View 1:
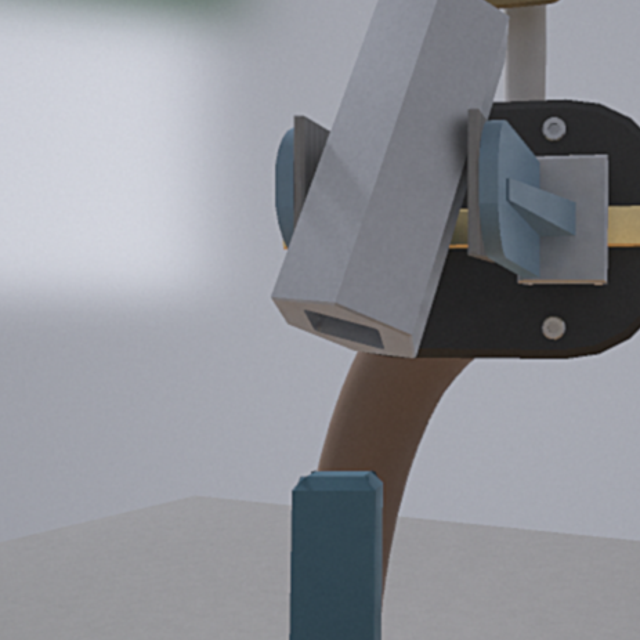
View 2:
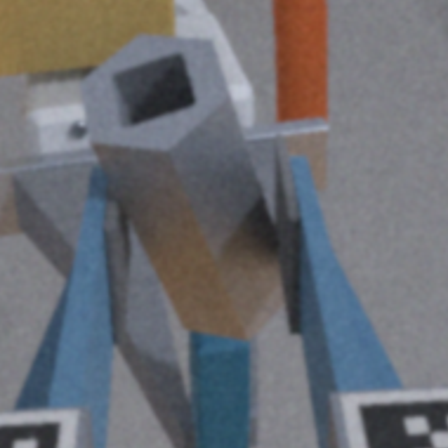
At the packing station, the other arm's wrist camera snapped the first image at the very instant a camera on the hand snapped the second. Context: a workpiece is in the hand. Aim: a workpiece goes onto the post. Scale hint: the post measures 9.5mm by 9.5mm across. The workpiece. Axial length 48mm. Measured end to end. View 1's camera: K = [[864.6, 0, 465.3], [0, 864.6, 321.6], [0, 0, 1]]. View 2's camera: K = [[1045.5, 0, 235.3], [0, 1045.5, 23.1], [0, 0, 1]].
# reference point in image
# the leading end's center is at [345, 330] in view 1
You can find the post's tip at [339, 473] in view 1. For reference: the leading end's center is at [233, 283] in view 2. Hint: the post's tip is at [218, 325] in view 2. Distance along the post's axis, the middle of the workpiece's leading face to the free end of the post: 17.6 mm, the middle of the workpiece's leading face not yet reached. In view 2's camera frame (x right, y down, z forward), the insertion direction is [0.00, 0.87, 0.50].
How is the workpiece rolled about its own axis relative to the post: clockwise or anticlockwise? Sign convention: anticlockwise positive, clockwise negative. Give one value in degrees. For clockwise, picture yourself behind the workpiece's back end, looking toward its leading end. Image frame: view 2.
-1
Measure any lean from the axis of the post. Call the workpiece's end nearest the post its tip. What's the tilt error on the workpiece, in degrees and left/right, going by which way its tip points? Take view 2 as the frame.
12° right
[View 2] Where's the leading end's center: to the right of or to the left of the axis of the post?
Right
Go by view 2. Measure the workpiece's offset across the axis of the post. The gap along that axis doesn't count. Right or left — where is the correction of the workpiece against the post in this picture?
Left
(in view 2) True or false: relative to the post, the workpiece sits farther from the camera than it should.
False
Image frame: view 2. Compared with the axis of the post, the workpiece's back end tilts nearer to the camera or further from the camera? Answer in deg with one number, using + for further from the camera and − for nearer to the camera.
-15
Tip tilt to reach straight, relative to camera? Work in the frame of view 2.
15° toward the camera.
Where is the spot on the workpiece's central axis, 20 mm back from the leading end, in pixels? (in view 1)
[390, 194]
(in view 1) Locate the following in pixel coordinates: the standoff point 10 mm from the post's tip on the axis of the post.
[340, 388]
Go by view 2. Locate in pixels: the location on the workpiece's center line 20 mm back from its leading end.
[204, 213]
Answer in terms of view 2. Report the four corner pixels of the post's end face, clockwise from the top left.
[192, 312], [235, 305], [245, 337], [200, 345]
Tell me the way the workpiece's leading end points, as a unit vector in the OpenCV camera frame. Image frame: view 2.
[0.21, 0.69, 0.69]
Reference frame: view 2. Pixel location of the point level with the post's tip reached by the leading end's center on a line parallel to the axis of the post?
[233, 362]
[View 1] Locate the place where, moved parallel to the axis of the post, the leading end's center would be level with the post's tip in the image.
[343, 467]
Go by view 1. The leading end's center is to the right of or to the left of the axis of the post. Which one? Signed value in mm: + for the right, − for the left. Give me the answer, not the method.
+0.5
